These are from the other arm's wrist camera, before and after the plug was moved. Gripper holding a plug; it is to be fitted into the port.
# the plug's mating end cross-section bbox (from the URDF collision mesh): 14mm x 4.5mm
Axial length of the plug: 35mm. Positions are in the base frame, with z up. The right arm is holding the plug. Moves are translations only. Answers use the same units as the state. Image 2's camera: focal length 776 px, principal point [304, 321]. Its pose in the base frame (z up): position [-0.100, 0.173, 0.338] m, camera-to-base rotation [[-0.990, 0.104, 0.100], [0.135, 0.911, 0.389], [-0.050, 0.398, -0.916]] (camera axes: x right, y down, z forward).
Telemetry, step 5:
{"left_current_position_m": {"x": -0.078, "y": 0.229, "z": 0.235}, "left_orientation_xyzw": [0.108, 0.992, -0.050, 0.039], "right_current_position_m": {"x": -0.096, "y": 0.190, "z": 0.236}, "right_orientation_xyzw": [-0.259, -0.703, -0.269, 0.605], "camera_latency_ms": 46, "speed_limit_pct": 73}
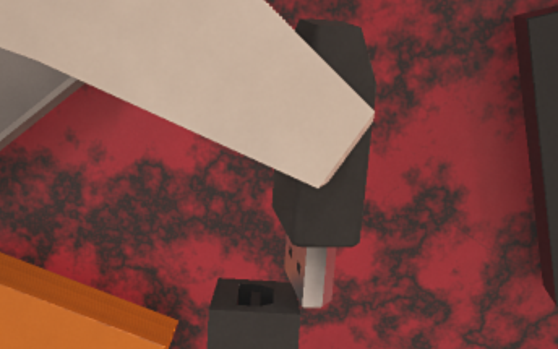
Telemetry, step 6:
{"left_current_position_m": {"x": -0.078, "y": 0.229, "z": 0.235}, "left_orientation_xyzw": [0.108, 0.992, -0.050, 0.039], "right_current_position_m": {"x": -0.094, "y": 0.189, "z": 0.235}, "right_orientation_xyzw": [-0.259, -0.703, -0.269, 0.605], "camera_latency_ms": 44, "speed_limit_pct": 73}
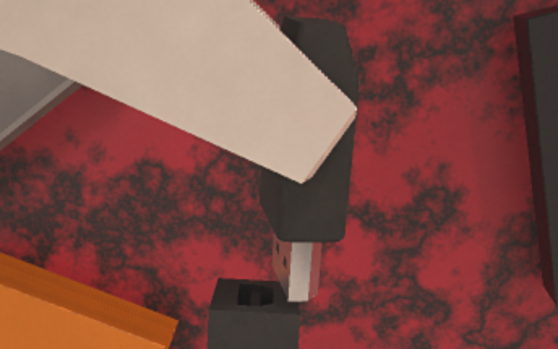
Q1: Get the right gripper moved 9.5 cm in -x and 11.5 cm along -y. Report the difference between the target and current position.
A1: {"x": -0.095, "y": -0.115, "z": 0.000}
